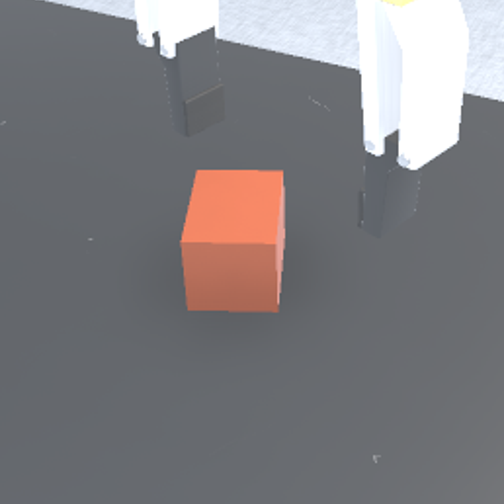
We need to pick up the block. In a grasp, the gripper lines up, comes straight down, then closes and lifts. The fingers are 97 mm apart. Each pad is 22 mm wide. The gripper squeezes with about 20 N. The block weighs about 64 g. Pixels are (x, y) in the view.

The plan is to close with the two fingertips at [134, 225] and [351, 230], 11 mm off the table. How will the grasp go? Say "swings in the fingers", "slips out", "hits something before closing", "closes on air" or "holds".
holds
